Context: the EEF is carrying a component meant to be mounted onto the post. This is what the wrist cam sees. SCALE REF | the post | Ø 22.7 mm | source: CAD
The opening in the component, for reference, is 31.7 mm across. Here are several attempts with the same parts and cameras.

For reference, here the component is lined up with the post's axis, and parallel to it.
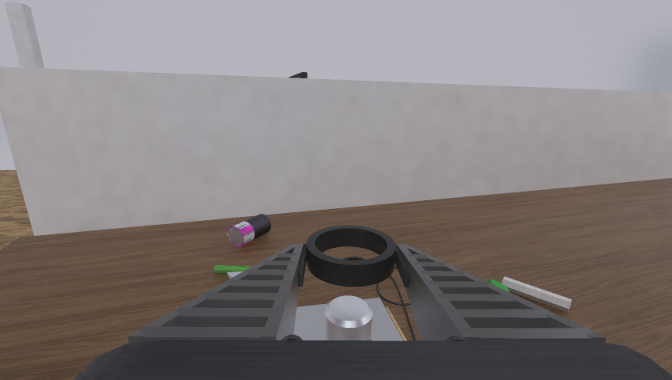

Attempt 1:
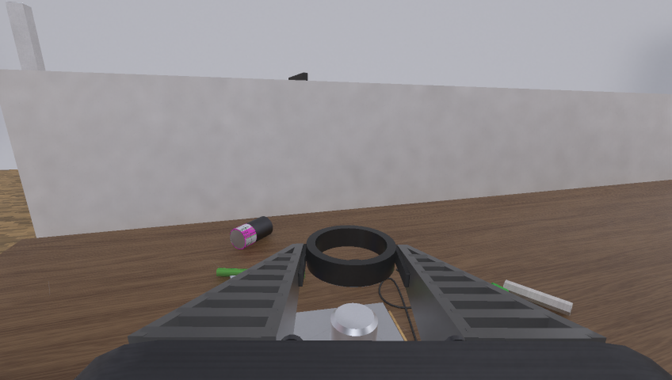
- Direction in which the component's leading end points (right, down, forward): [-0.02, 0.96, 0.28]

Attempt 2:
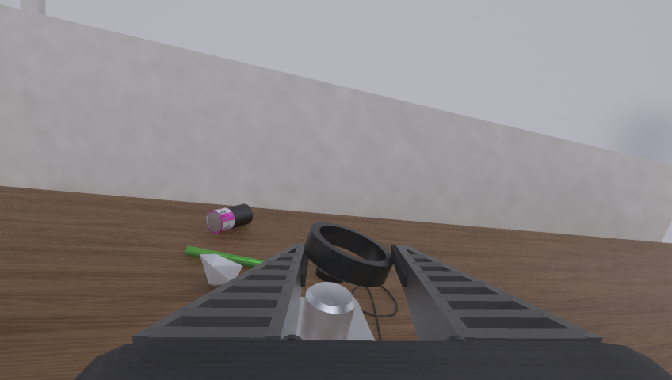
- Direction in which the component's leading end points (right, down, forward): [-0.37, 0.91, 0.17]

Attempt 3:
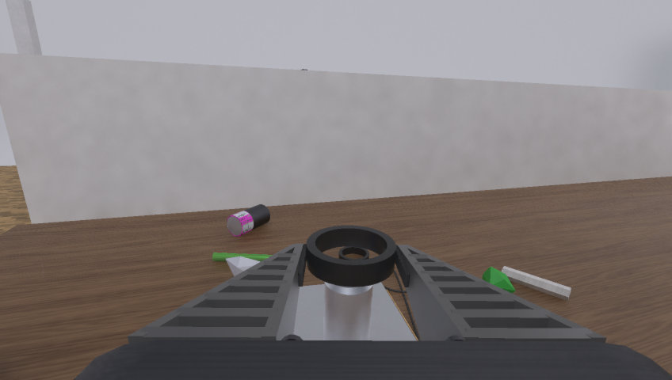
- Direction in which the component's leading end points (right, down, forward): [-0.02, 0.96, 0.28]

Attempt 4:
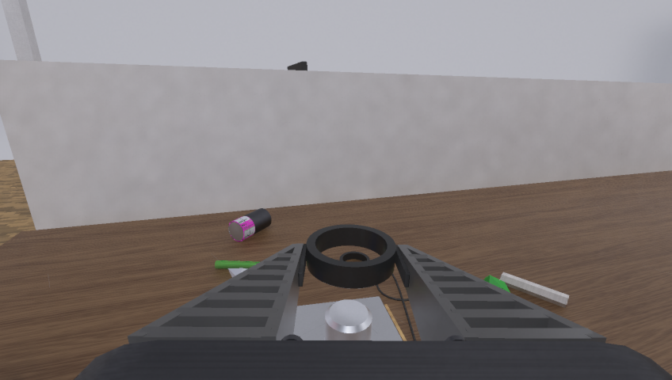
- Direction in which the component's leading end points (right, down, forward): [-0.02, 0.95, 0.31]

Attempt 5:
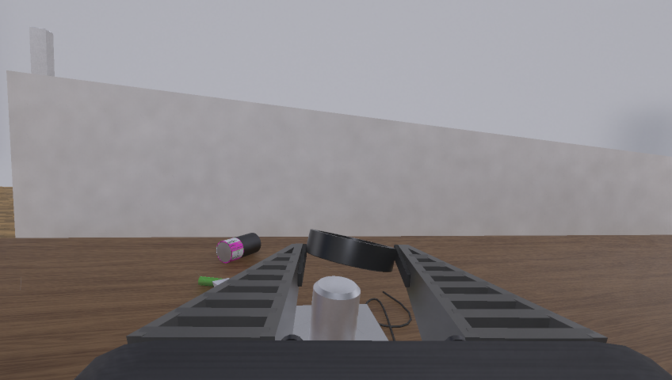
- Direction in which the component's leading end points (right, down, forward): [-0.22, 0.97, -0.11]
